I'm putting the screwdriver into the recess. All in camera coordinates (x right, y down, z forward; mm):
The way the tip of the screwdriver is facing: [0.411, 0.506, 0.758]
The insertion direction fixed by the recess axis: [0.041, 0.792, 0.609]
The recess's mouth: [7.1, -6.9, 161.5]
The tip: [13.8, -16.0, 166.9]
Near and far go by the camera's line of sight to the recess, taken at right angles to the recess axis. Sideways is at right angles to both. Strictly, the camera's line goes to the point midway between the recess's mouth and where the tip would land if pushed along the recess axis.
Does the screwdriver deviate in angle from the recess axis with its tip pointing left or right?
Right

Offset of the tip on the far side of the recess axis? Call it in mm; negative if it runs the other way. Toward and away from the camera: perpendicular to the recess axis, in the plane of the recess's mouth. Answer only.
+10.2

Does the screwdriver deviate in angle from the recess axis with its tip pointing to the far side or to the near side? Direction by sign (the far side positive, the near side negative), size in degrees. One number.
+19

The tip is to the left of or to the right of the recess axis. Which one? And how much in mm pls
Right, 6.4 mm
